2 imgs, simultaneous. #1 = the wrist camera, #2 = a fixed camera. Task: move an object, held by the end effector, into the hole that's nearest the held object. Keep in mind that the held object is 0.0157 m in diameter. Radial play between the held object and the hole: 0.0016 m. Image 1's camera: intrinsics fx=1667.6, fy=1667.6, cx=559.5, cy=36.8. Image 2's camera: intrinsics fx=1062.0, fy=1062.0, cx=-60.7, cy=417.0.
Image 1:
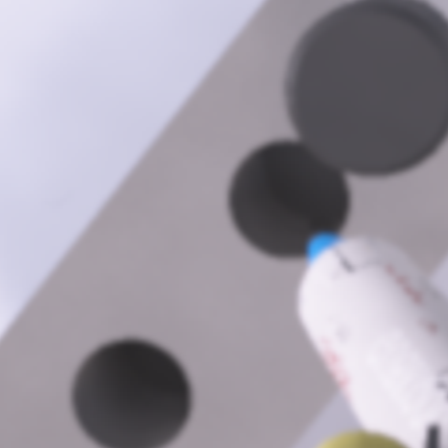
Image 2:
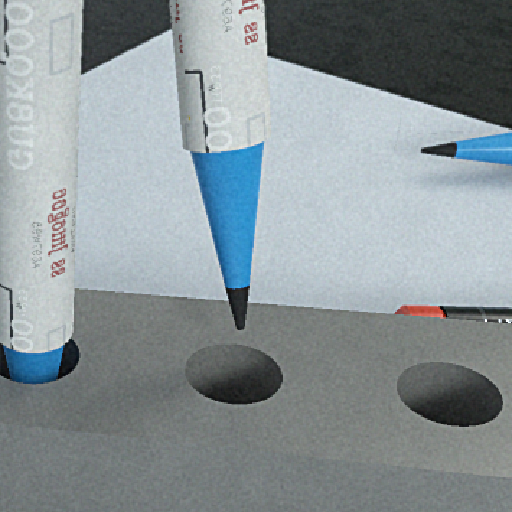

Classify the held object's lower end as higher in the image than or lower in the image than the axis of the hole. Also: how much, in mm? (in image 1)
lower, 4 mm

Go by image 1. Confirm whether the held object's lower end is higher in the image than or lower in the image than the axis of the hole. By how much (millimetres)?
lower, 4 mm

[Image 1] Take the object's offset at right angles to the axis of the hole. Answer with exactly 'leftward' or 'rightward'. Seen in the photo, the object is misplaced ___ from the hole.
rightward

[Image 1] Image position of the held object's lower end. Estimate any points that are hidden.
[315, 237]

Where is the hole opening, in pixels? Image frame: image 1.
[289, 199]

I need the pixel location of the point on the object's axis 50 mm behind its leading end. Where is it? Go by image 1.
[380, 322]

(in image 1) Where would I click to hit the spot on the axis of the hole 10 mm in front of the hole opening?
[278, 213]

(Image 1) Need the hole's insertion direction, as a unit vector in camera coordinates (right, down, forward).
[0.00, -0.10, 0.99]

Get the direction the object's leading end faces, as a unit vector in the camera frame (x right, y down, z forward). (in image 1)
[-0.30, -0.09, 0.95]

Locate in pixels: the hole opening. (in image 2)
[233, 373]

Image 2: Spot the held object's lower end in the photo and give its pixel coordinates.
[240, 328]

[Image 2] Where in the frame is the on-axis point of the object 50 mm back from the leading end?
[221, 70]

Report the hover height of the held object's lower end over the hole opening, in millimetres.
6 mm

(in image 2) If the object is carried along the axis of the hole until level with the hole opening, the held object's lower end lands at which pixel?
[236, 352]

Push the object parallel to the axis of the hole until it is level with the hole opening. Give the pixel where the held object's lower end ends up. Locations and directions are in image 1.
[321, 228]

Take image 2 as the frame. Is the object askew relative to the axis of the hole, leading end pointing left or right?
right

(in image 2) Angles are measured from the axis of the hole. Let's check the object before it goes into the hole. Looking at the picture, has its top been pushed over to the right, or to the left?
Left
